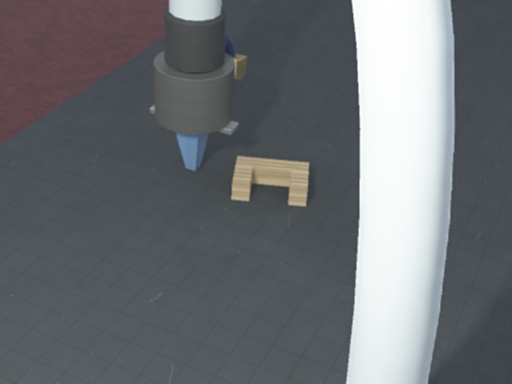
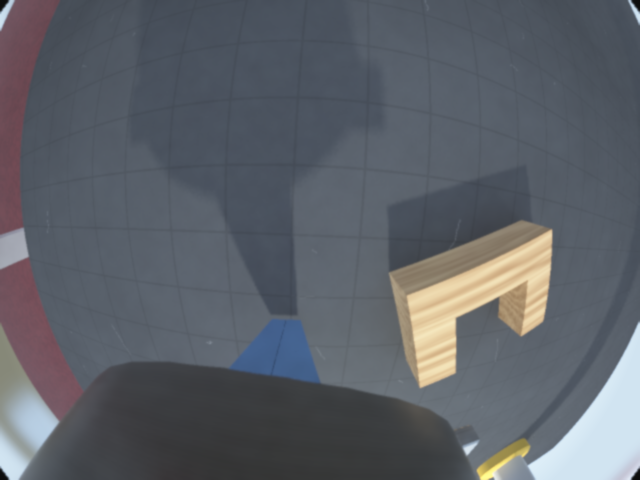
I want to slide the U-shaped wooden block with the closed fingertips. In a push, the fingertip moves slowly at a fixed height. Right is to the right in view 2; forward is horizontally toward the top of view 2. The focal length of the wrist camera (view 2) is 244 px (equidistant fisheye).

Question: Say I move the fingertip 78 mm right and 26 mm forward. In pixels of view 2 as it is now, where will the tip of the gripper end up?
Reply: (462, 267)

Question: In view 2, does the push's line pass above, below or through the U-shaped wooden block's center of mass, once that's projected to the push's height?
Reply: Above it

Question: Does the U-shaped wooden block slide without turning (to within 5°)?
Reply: No
